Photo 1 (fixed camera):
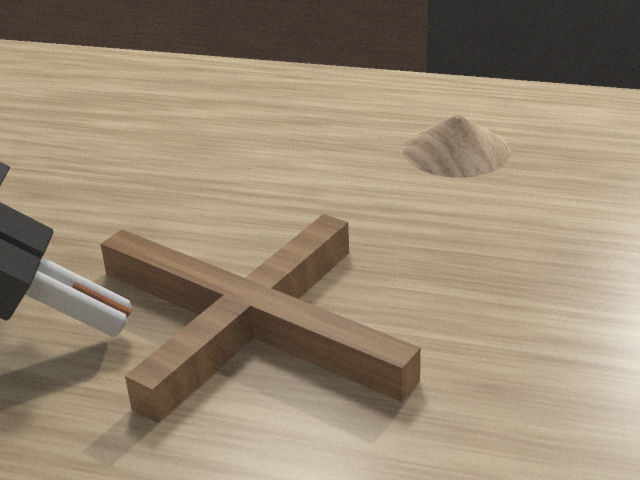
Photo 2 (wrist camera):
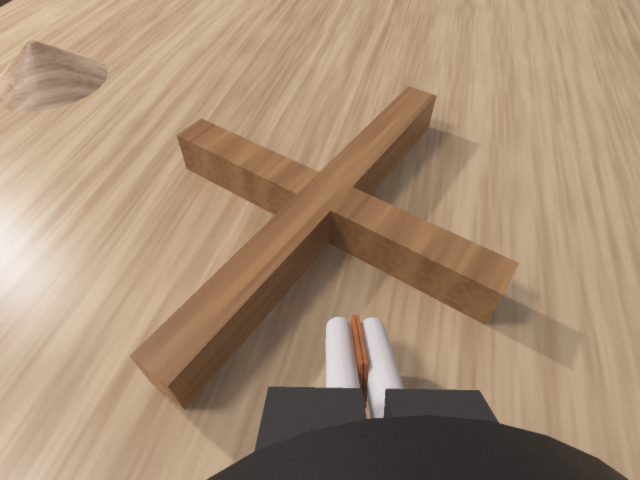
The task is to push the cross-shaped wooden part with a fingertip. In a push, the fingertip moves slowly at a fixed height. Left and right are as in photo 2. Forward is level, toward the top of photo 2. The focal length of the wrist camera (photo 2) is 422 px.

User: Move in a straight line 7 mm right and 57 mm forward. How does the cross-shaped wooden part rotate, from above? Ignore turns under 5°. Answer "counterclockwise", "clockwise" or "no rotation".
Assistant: counterclockwise
